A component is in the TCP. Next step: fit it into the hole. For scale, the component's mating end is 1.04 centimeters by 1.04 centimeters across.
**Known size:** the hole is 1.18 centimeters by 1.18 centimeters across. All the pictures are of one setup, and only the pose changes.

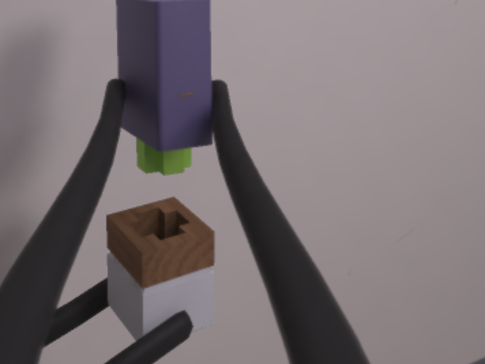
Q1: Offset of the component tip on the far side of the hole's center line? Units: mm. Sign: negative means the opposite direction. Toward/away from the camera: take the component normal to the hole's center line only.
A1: -2.1
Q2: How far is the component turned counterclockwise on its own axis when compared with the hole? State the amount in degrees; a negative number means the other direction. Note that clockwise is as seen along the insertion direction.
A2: -6
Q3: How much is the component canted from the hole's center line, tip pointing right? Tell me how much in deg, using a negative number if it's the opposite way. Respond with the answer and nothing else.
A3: 1
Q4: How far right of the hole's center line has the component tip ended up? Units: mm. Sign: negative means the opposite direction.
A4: 1.0
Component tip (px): [164, 167]
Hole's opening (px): [159, 223]
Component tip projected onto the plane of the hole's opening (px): [164, 228]
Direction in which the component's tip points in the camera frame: [0.02, 1.00, 0.09]
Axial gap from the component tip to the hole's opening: 14.1 mm

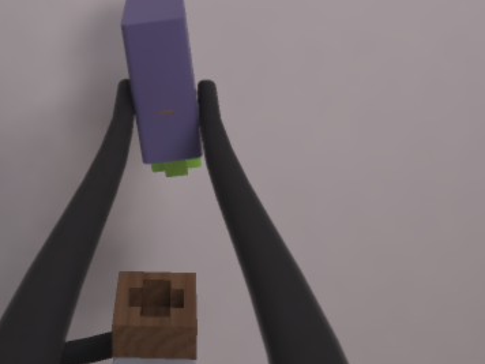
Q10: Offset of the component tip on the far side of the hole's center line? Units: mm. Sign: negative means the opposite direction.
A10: 8.0
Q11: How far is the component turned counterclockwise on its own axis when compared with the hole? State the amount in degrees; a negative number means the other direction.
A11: 1
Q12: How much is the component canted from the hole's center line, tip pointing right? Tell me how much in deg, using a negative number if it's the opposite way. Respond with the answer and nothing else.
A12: 8
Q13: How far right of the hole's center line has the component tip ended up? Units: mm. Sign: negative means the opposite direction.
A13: 4.1
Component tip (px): [176, 164]
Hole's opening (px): [156, 297]
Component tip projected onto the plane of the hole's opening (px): [175, 273]
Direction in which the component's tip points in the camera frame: [0.14, 0.95, 0.27]
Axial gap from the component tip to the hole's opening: 27.1 mm

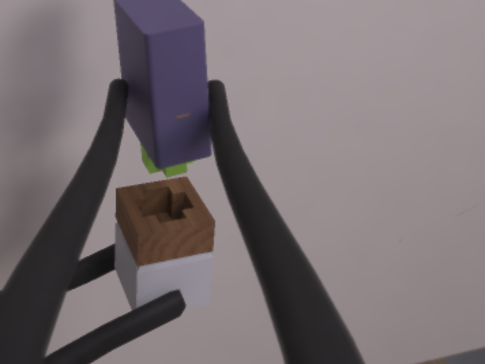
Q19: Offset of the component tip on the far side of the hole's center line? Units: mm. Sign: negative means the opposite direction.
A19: -0.2
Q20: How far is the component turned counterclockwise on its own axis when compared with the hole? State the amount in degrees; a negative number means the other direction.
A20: 0
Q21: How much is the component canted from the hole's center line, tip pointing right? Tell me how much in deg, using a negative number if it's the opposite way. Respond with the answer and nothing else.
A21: 6
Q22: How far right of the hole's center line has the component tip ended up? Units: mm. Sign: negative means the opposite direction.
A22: 0.6
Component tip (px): [168, 163]
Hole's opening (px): [164, 204]
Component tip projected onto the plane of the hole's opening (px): [166, 204]
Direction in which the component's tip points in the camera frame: [0.07, 0.93, 0.36]
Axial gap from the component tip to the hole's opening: 10.7 mm

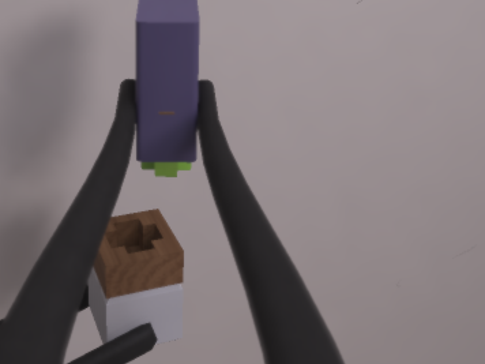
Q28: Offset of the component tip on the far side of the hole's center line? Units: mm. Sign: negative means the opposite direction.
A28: -0.8
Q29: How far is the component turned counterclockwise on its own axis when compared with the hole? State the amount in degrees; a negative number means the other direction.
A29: -19
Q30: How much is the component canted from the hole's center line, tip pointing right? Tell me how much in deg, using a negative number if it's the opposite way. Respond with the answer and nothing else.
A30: 0
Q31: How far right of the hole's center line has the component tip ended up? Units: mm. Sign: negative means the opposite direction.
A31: 7.0
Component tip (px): [166, 165]
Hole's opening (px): [133, 235]
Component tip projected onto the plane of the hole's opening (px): [165, 237]
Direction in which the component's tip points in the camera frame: [-0.01, 0.96, 0.29]
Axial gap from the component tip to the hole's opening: 17.8 mm

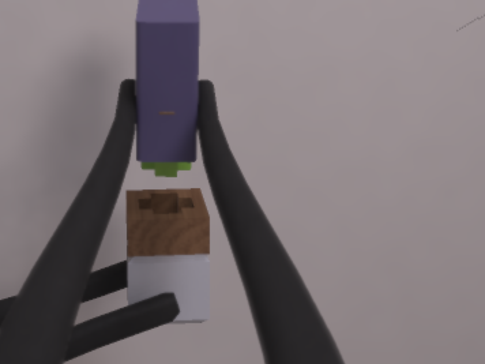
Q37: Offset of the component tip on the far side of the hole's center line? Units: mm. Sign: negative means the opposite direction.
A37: -4.1
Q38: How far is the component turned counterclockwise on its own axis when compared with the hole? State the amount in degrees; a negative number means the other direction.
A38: -4
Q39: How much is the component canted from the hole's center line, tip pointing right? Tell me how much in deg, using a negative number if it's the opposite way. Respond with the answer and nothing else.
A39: -1
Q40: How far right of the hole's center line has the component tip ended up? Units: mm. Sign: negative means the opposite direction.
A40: 0.1
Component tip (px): [166, 165]
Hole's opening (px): [165, 203]
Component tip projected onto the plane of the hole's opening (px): [166, 210]
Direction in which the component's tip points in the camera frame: [-0.01, 0.96, 0.29]
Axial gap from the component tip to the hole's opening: 10.0 mm

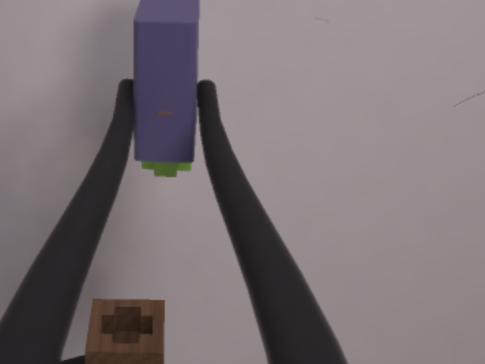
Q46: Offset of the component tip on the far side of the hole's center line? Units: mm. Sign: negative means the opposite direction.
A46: 0.0
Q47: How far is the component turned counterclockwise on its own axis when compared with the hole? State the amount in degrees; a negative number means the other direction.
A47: -3
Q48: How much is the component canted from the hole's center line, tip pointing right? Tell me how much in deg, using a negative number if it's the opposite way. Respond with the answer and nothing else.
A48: 0
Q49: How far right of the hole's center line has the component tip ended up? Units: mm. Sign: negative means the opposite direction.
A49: 8.8
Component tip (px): [167, 165]
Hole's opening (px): [126, 324]
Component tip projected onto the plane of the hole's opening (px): [165, 324]
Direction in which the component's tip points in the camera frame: [-0.01, 0.96, 0.29]
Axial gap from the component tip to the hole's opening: 40.4 mm

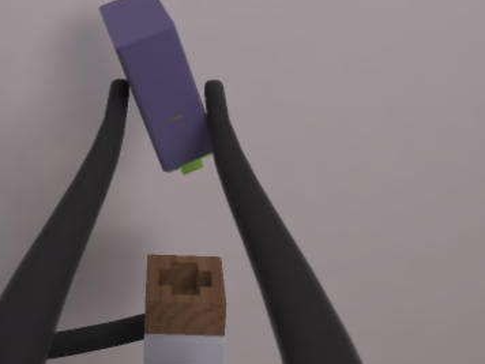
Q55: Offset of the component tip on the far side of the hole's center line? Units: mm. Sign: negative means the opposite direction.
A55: 1.4
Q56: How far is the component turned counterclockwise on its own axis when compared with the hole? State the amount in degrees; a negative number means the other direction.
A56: 12
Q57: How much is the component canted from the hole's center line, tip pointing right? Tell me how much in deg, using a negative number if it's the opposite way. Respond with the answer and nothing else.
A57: 19
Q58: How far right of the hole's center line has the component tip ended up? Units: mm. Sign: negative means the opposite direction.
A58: -0.5
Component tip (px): [187, 158]
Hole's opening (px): [185, 277]
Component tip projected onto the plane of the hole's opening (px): [182, 273]
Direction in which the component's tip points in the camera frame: [0.31, 0.87, 0.39]
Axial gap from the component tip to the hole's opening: 28.1 mm

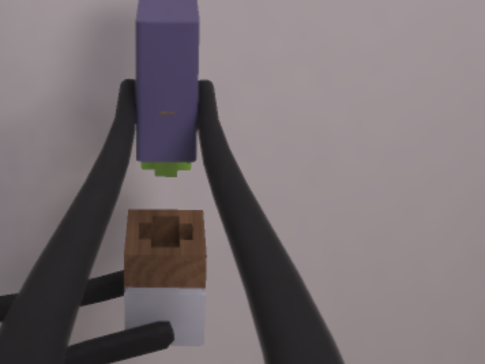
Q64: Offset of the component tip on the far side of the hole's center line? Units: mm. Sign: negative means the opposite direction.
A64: 0.0
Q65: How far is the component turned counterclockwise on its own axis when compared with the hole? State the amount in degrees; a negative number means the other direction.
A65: 0
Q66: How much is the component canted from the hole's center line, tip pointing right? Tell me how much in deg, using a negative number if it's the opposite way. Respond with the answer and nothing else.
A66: 0
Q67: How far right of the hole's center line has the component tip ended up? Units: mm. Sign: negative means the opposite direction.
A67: 0.0
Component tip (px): [166, 165]
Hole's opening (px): [165, 231]
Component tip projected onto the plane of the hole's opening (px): [165, 231]
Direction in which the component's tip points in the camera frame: [-0.01, 0.96, 0.29]
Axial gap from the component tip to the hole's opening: 16.1 mm
